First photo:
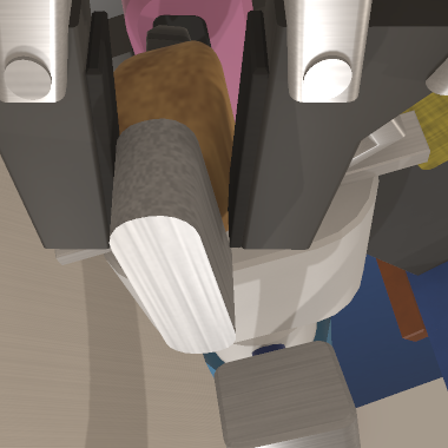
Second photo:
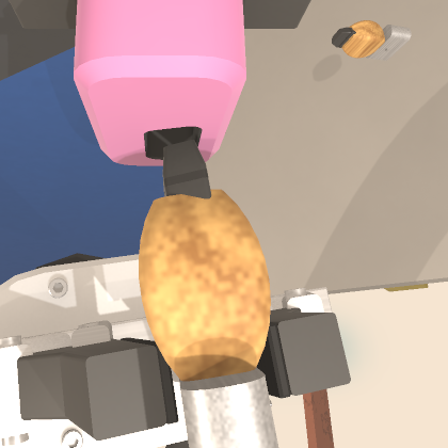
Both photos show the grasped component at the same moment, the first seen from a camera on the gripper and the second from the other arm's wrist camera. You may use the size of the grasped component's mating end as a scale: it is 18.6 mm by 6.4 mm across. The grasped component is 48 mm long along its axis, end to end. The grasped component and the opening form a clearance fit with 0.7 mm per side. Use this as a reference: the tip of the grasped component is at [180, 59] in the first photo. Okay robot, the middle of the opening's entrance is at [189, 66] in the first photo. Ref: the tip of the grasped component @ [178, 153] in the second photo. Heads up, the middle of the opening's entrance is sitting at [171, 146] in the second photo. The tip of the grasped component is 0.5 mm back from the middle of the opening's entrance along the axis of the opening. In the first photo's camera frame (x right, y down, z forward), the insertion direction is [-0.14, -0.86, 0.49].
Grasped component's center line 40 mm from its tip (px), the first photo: [180, 249]
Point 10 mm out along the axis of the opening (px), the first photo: [199, 104]
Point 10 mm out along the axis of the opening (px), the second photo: [171, 208]
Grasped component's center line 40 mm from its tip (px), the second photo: [224, 424]
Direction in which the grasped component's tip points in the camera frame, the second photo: [-0.15, -0.94, 0.29]
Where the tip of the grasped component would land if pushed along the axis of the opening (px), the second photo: [178, 149]
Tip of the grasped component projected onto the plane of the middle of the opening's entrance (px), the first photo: [180, 57]
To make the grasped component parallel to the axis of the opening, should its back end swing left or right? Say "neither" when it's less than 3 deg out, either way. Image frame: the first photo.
Right
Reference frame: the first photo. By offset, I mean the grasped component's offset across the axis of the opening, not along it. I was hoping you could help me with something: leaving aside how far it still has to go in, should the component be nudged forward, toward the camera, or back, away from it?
back
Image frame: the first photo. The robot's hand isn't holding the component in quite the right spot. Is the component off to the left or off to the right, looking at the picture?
It's off to the left.
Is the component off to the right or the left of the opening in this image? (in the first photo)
The left
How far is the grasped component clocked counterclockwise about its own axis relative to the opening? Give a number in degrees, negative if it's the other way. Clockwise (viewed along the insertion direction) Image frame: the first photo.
1
